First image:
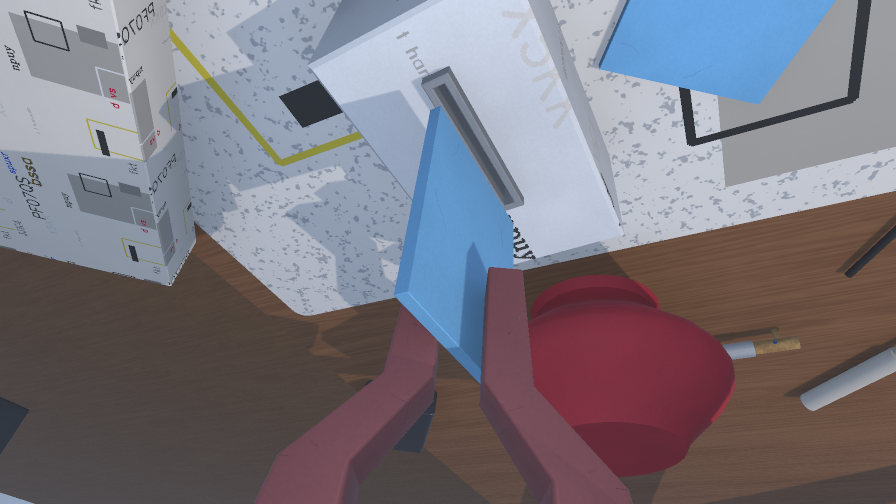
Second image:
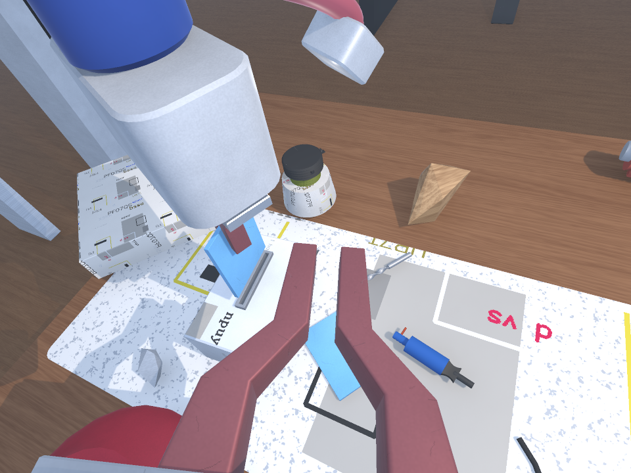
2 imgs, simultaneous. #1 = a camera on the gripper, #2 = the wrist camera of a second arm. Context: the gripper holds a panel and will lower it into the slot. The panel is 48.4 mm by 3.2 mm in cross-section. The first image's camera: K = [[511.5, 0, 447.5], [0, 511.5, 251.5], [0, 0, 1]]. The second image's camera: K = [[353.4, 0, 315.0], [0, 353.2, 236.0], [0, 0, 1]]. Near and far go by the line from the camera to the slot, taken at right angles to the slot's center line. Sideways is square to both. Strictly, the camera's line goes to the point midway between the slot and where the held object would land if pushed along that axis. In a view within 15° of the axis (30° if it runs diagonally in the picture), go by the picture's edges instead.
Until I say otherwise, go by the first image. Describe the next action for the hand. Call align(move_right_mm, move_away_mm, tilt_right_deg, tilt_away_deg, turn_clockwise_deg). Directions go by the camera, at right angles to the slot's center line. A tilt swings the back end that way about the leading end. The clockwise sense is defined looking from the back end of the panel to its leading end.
align(0.0, -0.1, 0, 0, 0)
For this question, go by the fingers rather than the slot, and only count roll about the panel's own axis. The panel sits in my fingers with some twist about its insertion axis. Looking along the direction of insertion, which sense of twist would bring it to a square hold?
Clockwise
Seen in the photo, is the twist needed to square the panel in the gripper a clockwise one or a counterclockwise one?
It's a clockwise twist.
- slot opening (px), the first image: (477, 151)
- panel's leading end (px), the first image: (475, 171)
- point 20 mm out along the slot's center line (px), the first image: (473, 195)
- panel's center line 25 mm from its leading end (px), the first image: (470, 232)
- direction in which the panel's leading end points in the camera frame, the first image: [0.09, -0.75, 0.66]
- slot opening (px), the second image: (254, 277)
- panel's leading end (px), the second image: (251, 270)
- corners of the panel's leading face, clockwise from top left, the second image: (262, 245), (265, 246), (238, 298), (234, 297)
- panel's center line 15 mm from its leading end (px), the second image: (245, 260)
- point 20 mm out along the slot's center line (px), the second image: (247, 263)
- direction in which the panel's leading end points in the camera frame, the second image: [0.13, 0.60, 0.79]
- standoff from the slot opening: 9.7 mm
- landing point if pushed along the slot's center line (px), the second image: (254, 277)
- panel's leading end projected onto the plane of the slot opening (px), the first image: (477, 151)
